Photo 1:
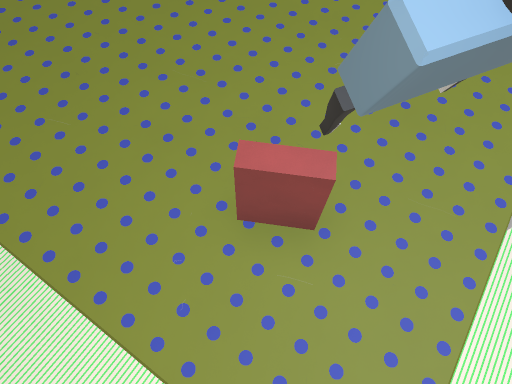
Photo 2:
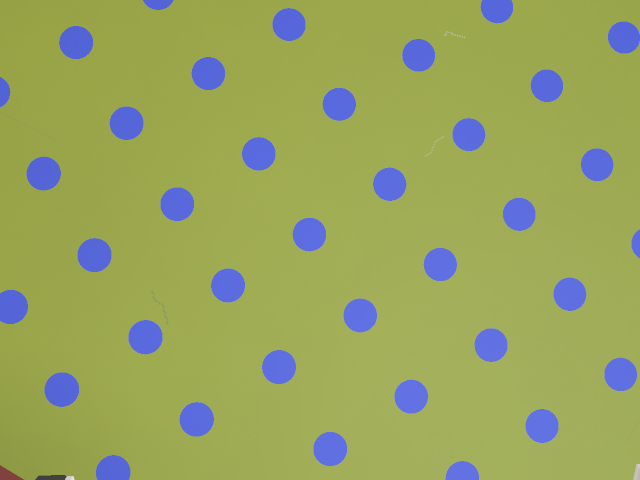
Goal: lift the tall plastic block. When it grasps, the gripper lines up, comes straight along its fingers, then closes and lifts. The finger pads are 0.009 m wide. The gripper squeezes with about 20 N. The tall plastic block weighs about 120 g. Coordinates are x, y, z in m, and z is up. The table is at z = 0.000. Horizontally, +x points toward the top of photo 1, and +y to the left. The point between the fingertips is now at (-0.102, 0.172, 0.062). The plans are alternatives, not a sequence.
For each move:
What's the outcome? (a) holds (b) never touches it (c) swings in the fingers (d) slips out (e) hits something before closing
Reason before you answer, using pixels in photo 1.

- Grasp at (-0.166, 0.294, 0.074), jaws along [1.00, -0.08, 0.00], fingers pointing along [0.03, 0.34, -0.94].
Open fingertips: (224, 235) and (241, 105)
Their height above the table: 0.074 m
Way in: clear.
The fingers overlap it by 0.014 m from their tips.
Width at the pads: 0.022 m
Once gripped, the pads press on it head-on.
Weight: about 120 g
Center of mass: (280, 190)
The pads can hold that.
Answer: a

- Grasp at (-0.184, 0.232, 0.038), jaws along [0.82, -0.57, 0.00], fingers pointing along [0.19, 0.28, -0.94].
Open fingertips: (278, 266) and (348, 162)
Their height above the table: 0.038 m
Way in: clear.
The fingers overlap it by 0.021 m from their tips.
They meet a corner or a slope.
That's too steep for friction to hold.
Answer: d
